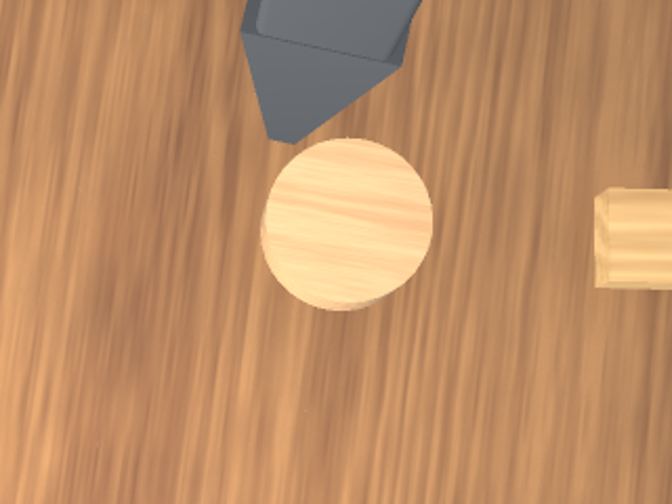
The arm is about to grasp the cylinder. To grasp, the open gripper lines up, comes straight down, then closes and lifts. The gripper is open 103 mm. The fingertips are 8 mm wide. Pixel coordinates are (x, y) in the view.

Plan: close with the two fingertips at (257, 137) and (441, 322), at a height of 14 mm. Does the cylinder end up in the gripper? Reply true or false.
true
